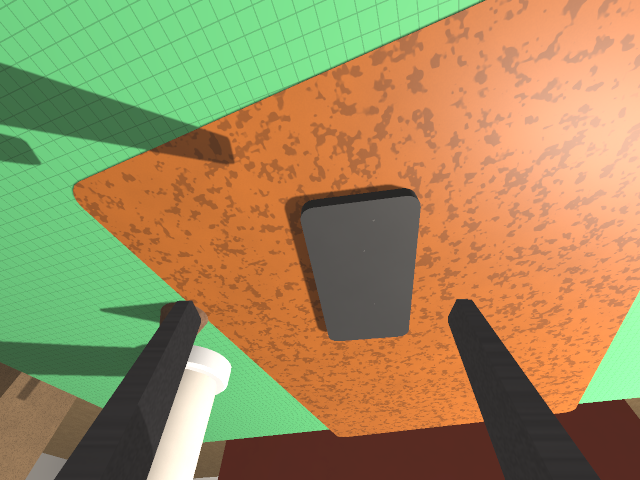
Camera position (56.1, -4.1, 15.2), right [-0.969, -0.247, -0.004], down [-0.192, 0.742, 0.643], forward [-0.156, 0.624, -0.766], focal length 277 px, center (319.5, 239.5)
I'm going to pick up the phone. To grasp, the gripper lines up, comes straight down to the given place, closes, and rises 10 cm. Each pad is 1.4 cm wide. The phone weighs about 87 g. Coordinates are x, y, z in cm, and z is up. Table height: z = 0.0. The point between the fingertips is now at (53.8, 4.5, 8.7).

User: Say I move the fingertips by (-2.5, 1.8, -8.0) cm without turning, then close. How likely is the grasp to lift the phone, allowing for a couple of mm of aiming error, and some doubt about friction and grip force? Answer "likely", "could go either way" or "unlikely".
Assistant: could go either way

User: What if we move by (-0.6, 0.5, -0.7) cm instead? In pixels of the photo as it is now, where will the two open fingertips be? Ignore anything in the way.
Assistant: (216, 304) and (452, 303)

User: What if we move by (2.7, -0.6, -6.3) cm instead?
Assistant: (184, 197) and (369, 196)

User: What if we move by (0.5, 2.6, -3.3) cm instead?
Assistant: (209, 285) and (394, 284)

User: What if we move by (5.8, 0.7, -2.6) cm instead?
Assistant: (82, 249) and (304, 247)
